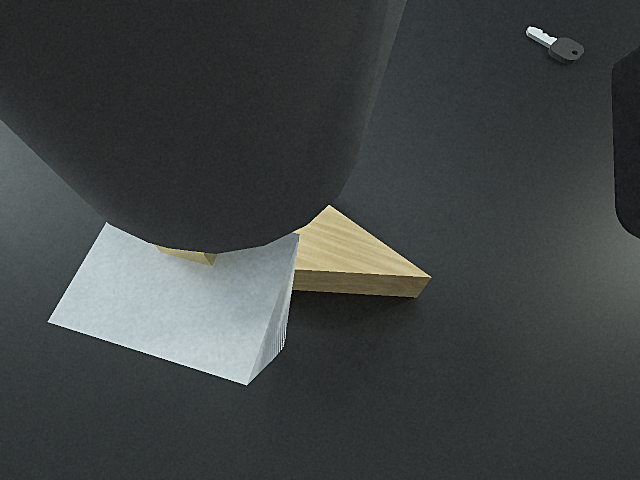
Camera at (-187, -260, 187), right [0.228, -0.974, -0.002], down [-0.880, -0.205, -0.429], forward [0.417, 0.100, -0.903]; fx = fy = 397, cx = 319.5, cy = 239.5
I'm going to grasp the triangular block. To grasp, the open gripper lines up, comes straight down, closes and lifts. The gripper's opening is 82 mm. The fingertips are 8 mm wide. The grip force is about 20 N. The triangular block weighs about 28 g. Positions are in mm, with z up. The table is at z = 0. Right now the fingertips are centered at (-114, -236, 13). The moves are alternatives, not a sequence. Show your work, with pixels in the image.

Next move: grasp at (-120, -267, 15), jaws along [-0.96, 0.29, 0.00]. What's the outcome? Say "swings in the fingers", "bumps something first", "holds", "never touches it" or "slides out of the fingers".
Open fingertips: (323, 353) and (405, 208)
Their height above the table: 15 mm
Way in: clear.
The fingers overlap it by 13 mm from their tips.
Width at the pads: 18 mm
Once gripped, the pads press on it about 20° from head-on.
Weight: about 28 g
Center of mass: (326, 252), 22 mm horizontally from the middle of where it's gripped
The pads can hold that.
Answer: holds

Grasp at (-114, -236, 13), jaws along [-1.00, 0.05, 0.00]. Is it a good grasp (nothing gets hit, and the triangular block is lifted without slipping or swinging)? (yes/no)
Open fingertips: (278, 334) and (329, 183)
Their height above the table: 13 mm
Way in: clear.
The fingers overlap it by 16 mm from their tips.
Width at the pads: 38 mm
Once gripped, the pads press on it about 20° from head-on.
Weight: about 28 g
Center of mass: (326, 252), 10 mm horizontally from the middle of where it's gripped
The pads can hold that.
Answer: yes
